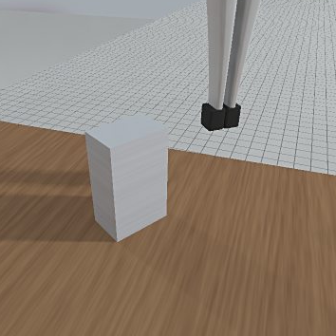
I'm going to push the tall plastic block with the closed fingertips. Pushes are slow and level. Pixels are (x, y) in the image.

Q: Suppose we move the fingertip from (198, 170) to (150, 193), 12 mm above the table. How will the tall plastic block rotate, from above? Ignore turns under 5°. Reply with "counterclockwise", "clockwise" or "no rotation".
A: no rotation
